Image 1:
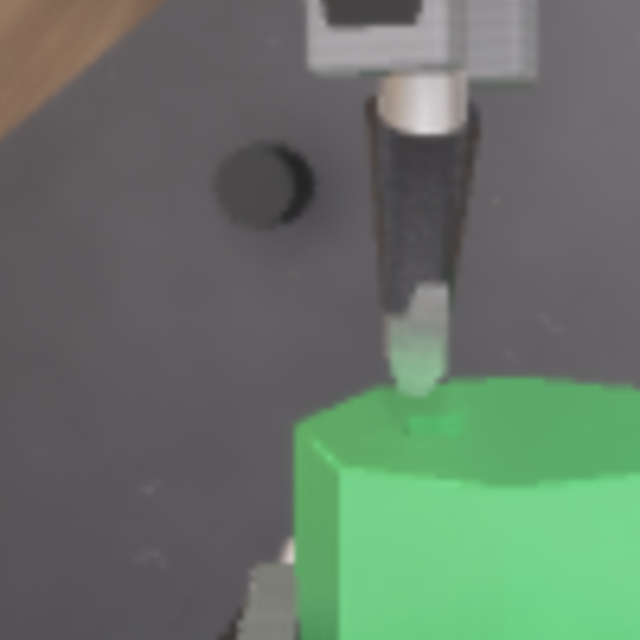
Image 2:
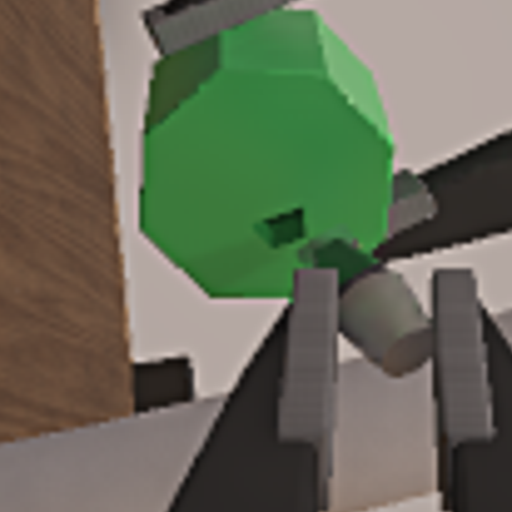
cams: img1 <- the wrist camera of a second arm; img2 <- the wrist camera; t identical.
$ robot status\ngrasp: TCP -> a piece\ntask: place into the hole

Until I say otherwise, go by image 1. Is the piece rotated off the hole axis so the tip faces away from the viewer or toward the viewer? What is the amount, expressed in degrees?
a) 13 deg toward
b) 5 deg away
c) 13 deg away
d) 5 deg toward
c

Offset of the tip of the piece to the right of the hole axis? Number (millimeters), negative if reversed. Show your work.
Tip at [412, 388], hole at [434, 425]
Gap along the axis ≈ 4.3 mm
Pushed straight in, it lands at [412, 438]
Its miss has a component of 22.4 px to the left
Scale that way ≈ 11.9 px/mm
Offset = 22.4 / 11.9 = 1.9 mm
Final answer: -1.9

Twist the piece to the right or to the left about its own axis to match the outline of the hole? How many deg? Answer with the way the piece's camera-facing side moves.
10 deg left

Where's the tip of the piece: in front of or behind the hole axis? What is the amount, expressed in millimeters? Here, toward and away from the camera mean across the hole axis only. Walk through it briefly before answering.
Image 1: tip at [412, 388], hole at [434, 425]
Image 2: tip at [319, 242], hole at [283, 229]
Let g be the gap along the axis, d the offset away from image 1's camera, and s the offset to the right in image 1
s ≈ -1.9 mm
In image 1 it looks 3.0 mm out along the axis: 0.97 g + 0.25 d = 3.0
In image 2 it looks 4.8 mm across the axis (right is positive): -0.95 d - 0.31 s = 4.8
Solving: g = 4.2 mm, d = -4.4 mm
Final answer: 4.4 mm in front

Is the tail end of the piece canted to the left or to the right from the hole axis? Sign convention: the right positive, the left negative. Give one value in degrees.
2

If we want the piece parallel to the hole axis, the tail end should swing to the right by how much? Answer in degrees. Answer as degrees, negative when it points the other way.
-2
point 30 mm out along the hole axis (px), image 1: [433, 70]
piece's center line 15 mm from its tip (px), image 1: [418, 218]
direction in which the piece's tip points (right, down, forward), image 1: [-0.06, 0.91, 0.41]
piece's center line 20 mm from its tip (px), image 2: [361, 292]
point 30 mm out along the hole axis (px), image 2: [294, 338]
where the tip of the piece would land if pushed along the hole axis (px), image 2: [317, 228]
